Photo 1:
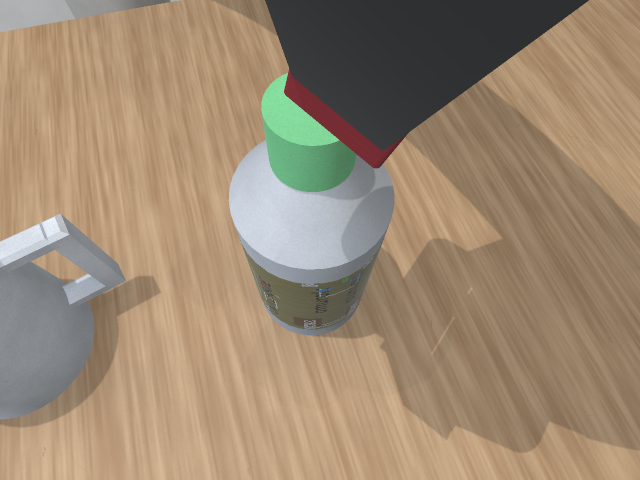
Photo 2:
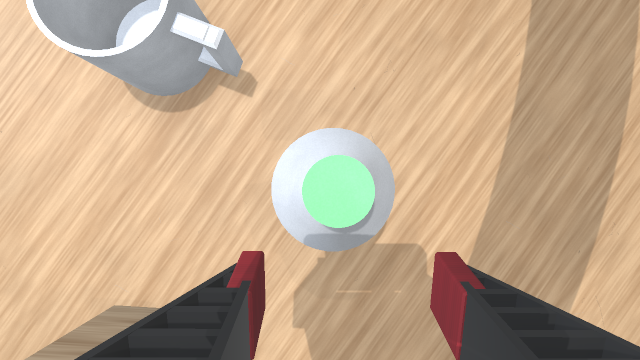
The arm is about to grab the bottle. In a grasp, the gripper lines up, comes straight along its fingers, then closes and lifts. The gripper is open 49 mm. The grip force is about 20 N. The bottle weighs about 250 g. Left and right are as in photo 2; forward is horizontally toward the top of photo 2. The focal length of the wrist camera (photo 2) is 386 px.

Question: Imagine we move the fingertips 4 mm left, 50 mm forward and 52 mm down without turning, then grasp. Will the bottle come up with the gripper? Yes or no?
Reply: No

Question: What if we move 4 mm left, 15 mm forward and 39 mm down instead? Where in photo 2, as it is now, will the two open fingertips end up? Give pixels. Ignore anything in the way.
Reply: (268, 217) and (392, 218)

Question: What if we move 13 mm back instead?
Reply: (265, 325) and (432, 326)

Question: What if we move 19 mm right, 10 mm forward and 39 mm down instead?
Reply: (325, 229) and (450, 230)

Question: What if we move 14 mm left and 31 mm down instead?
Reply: (239, 259) and (370, 259)
